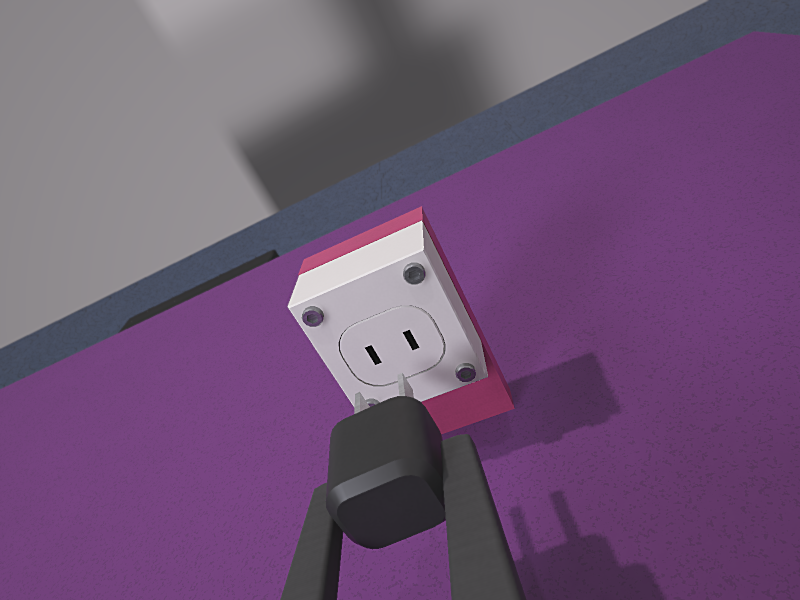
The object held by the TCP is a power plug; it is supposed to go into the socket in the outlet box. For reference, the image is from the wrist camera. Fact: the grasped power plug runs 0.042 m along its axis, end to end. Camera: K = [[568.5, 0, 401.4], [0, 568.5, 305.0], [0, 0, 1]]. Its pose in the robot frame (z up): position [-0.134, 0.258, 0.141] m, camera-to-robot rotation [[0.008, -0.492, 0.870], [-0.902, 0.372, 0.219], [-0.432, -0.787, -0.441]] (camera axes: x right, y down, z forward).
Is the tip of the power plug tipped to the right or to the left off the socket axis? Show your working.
Tip at x=383, y=390
30 mm back along its center line: x=388, y=470
If it were straight, that would be at x=379, y=474
The difference has a component of 9.5 px to the right
At about 4.5 px/mm, that's 9.5 / 4.5 = 2.1 mm
Its rear end leans asin(2.1 / 30) = 4° that way, so its tip points to the left
=> Left
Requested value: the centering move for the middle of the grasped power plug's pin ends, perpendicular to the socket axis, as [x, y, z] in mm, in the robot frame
[0.0, -1.3, -1.3]
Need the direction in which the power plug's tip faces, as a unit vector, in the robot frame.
[1.00, 0.08, 0.00]
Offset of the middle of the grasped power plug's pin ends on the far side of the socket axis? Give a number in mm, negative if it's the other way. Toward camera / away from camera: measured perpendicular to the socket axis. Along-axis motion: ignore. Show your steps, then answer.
Tip at x=383, y=390, socket at x=392, y=347
Gap along the axis ≈ 21.7 mm
Pushed straight in, it lands at x=386, y=346
Its miss has a component of 1.3 px nearer to the camera
Scale that way ≈ 2.76 px/mm
Offset = 1.3 / 2.76 = 0.5 mm
=> -0.5
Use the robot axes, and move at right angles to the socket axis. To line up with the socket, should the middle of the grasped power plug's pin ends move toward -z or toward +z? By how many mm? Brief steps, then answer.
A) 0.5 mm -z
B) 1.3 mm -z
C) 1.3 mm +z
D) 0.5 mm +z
Move to the right ≈ 1.7 mm, along [0.00, -0.88, -0.48]
Move further from the camera ≈ 0.5 mm, along [0.00, 0.48, -0.88]
z: 1.7 × -0.48 + 0.5 × -0.88 = -1.3 mm
=> B
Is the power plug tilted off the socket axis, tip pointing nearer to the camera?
No
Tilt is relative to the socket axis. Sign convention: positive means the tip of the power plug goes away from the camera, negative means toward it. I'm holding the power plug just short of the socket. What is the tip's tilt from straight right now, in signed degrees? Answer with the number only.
2
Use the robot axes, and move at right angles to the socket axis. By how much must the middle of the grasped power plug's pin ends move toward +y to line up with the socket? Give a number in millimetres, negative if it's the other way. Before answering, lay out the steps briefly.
Move to the right ≈ 1.7 mm, along [0.00, -0.88, -0.48]
Move further from the camera ≈ 0.5 mm, along [0.00, 0.48, -0.88]
y: 1.7 × -0.88 + 0.5 × 0.48 = -1.3 mm
=> -1.3
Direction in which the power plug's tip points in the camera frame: [-0.06, -0.46, 0.89]
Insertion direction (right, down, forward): [0.01, -0.49, 0.87]
